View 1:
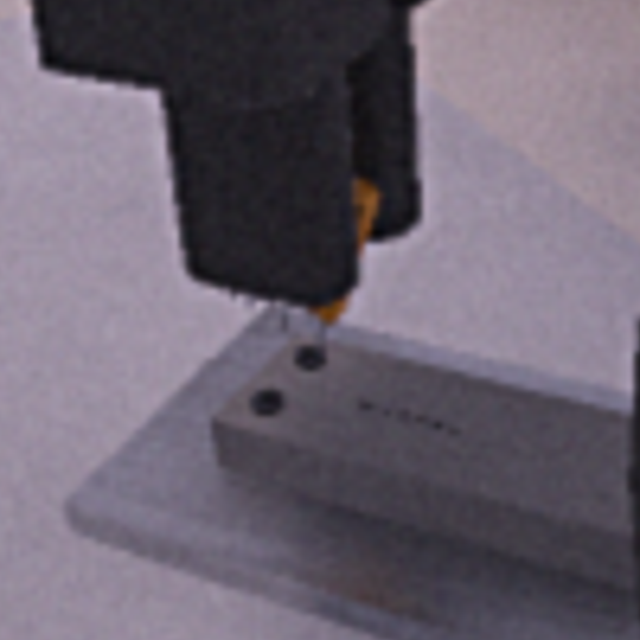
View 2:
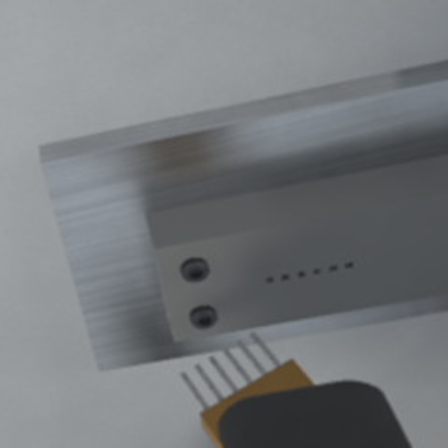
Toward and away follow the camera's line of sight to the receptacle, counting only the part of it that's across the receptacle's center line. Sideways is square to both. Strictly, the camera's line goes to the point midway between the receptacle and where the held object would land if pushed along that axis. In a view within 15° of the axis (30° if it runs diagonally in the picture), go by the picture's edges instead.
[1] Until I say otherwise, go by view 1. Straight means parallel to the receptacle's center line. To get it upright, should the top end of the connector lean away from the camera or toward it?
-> away
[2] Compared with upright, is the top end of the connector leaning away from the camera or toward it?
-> toward
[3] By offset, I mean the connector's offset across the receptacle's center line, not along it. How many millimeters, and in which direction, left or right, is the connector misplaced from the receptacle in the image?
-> 15.8 mm, left
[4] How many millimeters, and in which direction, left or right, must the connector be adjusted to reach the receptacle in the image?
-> 15.8 mm, right
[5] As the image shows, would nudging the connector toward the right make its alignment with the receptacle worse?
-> No
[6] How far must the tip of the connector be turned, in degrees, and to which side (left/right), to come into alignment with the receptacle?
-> 13 degrees, right
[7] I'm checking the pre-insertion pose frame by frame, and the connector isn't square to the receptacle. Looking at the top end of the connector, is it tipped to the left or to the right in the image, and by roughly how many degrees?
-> To the right, about 13°
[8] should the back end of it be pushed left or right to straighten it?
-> left
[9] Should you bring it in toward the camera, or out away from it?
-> In toward the camera
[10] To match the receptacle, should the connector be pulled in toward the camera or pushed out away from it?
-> Pulled in
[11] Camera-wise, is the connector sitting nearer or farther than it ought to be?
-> farther
